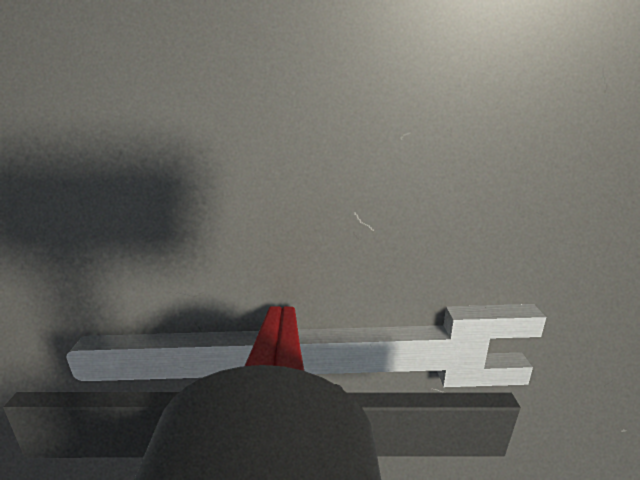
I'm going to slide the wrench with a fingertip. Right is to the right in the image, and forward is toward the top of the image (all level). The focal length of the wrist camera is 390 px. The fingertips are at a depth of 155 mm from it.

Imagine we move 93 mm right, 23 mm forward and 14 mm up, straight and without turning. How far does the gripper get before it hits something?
All the way

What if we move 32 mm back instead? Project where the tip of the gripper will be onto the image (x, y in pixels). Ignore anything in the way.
(285, 372)
